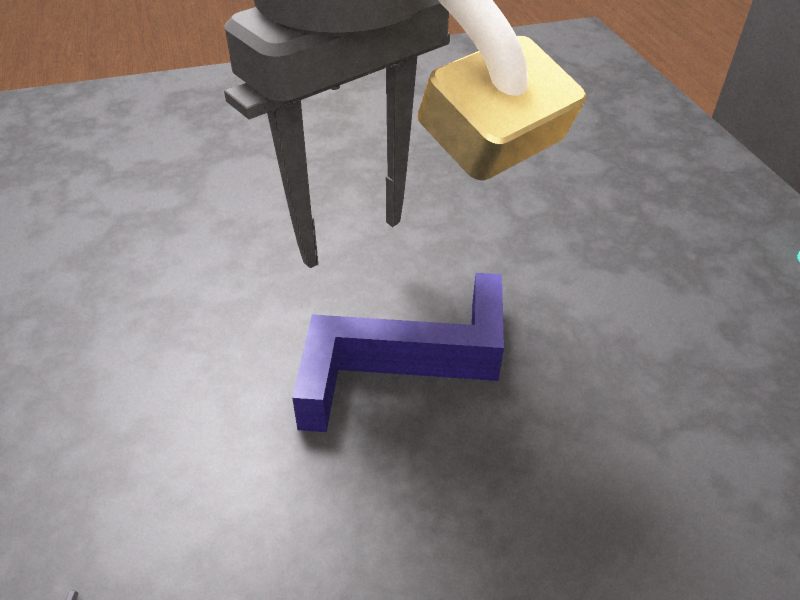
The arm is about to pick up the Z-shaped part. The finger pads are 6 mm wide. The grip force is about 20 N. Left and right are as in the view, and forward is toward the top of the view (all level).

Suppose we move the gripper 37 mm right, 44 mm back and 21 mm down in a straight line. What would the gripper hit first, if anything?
The Z-shaped part
